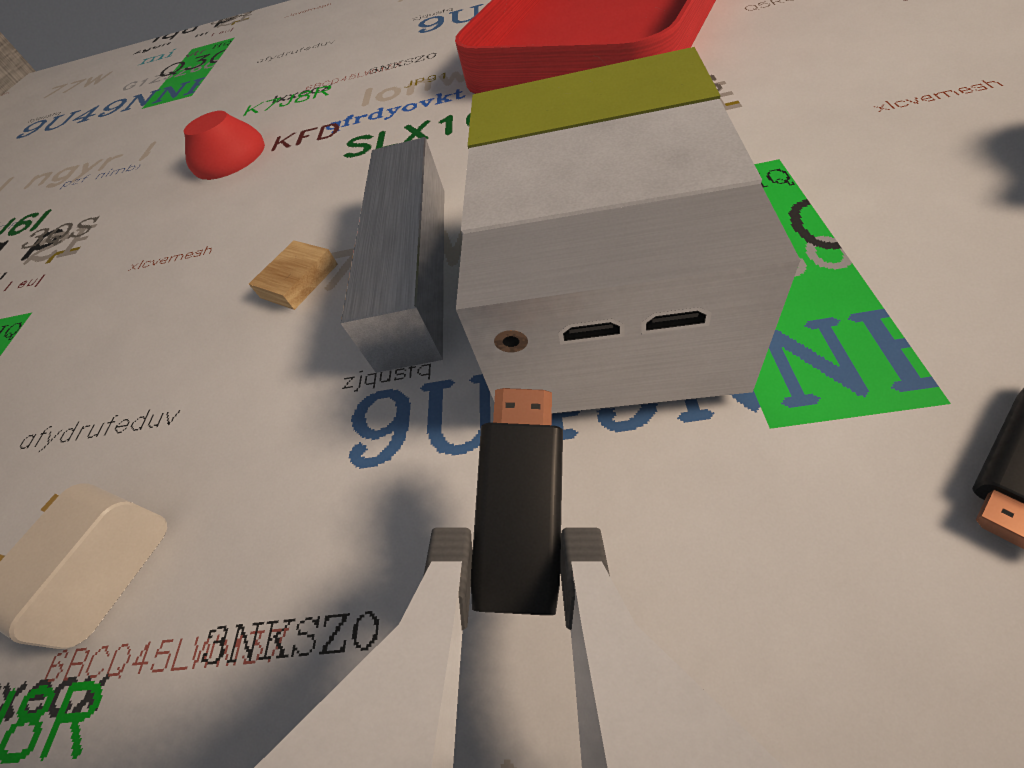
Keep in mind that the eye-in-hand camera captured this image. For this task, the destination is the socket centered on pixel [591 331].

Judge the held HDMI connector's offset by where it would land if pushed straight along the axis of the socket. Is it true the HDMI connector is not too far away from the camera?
No

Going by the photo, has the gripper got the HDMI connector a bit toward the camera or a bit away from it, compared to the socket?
A bit away from the camera, 1.7 mm.

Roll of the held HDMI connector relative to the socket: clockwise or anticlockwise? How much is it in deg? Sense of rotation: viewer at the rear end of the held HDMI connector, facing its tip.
Clockwise, 11 degrees

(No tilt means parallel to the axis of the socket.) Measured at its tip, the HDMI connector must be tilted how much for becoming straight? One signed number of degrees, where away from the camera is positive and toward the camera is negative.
+19°

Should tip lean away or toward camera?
away

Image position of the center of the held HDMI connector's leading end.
[523, 391]

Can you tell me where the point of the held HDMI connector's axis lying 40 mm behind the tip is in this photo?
[516, 563]

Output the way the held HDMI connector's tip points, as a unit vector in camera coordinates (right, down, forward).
[0.05, -0.96, 0.27]

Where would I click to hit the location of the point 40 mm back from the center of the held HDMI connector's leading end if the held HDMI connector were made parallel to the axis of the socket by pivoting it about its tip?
[526, 556]

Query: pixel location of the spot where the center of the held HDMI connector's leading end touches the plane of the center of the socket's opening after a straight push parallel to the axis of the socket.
[522, 340]
